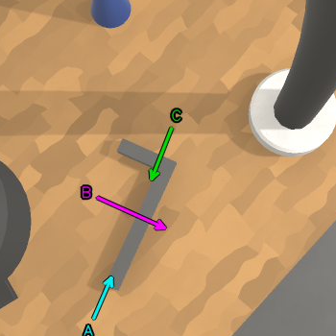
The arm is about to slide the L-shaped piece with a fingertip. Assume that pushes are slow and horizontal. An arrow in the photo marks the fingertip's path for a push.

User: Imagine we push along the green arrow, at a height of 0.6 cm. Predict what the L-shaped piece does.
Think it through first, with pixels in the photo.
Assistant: The push goes from [171, 128] to [151, 178].
In the photo, it goes mostly down.
The center of mass is at [141, 206].
The push's line passes through the center of mass.
Pushing down, through the center of mass, slides it with almost no turn.
Answer: It slides along with almost no turn.
